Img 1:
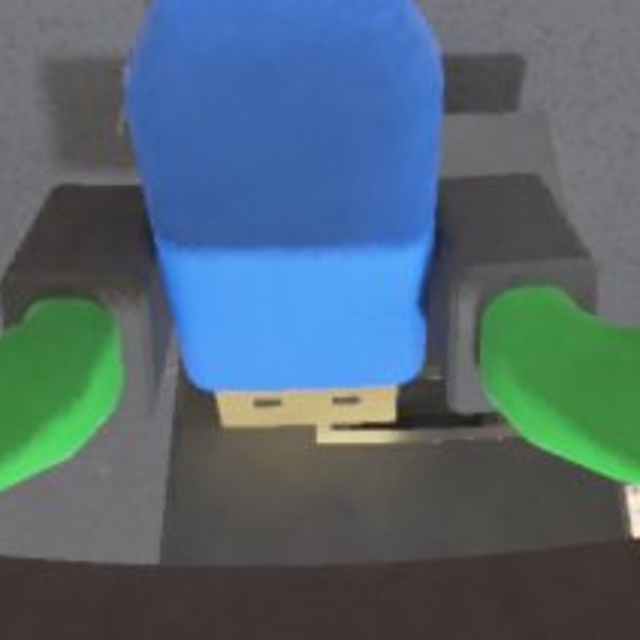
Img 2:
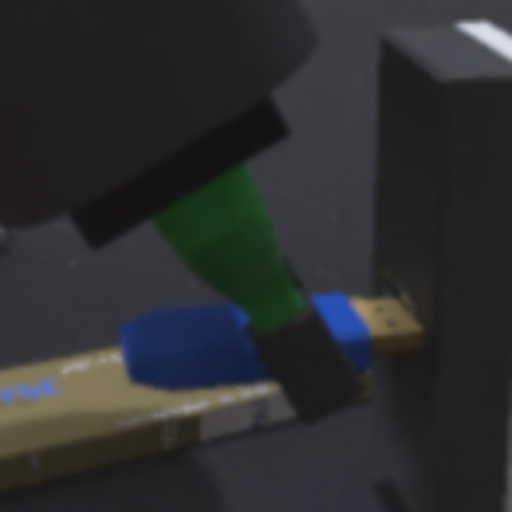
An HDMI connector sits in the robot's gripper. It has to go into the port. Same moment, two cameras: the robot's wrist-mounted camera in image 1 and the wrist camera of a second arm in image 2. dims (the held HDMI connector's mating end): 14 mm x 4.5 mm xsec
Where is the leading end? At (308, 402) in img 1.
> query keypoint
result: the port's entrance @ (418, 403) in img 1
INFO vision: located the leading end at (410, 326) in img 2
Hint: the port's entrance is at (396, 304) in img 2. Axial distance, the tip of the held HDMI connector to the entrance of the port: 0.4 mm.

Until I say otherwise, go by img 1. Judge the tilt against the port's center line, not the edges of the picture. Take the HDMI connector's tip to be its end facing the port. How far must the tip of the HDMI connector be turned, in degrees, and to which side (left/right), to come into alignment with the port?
2 degrees, left

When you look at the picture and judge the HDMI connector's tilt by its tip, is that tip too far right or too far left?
The tip is too far right.

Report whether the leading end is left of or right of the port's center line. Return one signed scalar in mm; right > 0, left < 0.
-9.1

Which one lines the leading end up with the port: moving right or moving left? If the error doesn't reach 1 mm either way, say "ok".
right

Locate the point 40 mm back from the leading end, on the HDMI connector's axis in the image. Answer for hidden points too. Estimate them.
(282, 64)

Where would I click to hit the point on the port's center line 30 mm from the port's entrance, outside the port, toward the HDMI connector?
(450, 179)

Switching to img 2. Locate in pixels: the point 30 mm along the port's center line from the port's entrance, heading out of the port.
(218, 318)

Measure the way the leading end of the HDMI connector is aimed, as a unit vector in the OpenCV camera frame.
[0.92, -0.06, 0.38]

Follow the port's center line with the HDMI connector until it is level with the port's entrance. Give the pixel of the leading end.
(412, 326)

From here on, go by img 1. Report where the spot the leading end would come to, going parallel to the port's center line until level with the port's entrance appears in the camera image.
(308, 404)
